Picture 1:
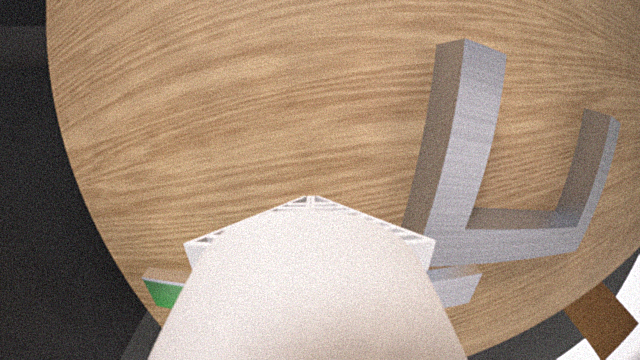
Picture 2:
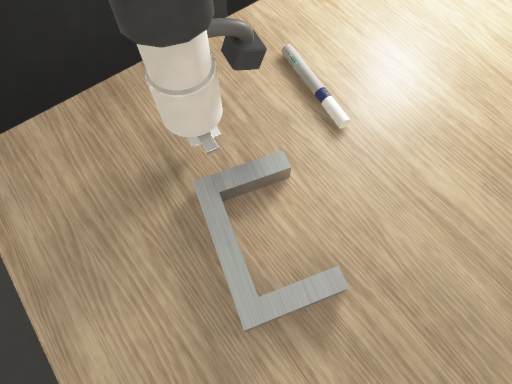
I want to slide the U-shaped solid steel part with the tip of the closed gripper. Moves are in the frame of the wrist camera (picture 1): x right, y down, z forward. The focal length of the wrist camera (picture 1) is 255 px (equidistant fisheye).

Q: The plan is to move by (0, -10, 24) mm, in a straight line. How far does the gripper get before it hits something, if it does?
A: About 16 mm
